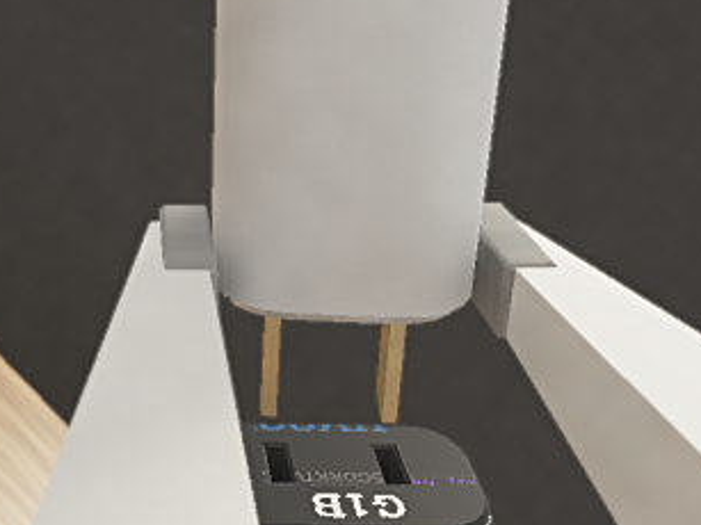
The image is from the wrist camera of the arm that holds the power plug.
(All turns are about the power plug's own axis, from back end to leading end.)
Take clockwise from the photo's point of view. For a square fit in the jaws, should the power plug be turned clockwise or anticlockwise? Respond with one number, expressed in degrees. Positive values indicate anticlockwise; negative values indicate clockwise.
+7
